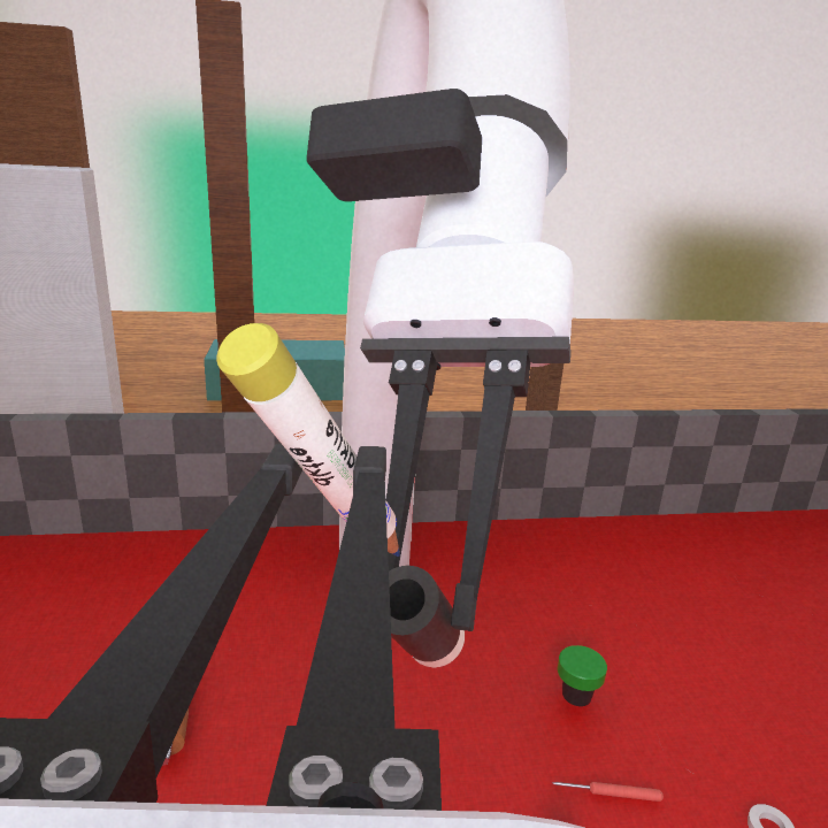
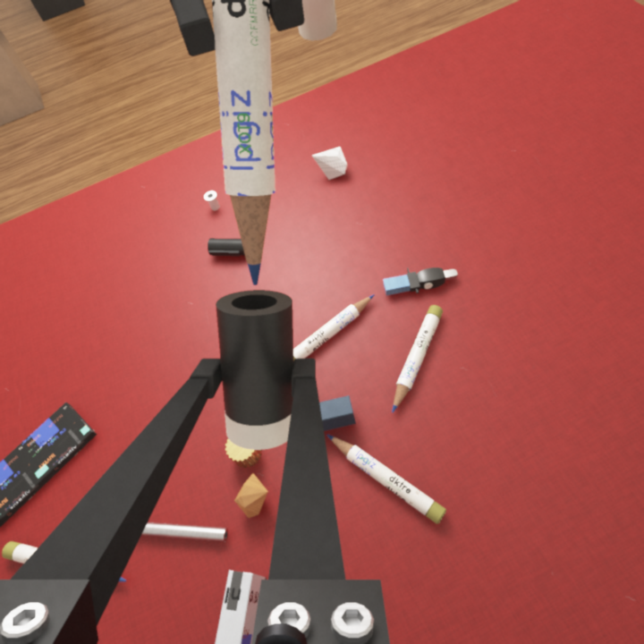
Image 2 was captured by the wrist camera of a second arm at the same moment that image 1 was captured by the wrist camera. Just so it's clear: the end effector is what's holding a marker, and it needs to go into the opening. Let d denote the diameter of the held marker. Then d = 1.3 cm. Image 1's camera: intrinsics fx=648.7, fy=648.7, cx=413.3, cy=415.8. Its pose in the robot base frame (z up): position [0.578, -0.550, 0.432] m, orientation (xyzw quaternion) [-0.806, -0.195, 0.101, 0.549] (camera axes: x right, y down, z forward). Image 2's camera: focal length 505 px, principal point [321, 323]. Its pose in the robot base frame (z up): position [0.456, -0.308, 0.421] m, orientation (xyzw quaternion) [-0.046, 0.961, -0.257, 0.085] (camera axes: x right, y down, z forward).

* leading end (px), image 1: [398, 554]
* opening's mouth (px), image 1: [404, 599]
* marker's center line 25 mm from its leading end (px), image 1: [375, 524]
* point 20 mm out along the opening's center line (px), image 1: [387, 579]
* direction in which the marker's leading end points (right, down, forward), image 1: [0.25, 0.54, 0.81]
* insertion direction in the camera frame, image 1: [0.25, 0.54, 0.81]
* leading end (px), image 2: [255, 284]
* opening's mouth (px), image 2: [254, 301]
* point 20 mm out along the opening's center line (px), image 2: [250, 237]
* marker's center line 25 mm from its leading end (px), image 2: [250, 193]
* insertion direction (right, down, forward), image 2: [0.00, 0.93, 0.38]
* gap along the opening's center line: 9 mm
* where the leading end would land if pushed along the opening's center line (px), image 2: [256, 315]
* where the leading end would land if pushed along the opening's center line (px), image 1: [405, 564]
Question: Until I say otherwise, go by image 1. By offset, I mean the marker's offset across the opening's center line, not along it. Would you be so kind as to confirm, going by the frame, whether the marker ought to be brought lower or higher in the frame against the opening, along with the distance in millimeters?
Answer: Lower, 12 mm
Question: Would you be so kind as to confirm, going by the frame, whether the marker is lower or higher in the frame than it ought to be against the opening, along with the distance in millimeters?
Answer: Higher, 12 mm
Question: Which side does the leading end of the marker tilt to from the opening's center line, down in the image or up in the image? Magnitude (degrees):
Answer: 0.0°
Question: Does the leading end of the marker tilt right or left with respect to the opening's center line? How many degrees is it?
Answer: 0.0°
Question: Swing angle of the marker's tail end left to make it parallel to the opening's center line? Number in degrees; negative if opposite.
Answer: 0.0
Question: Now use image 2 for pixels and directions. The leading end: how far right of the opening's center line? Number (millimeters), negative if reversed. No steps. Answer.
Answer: 1
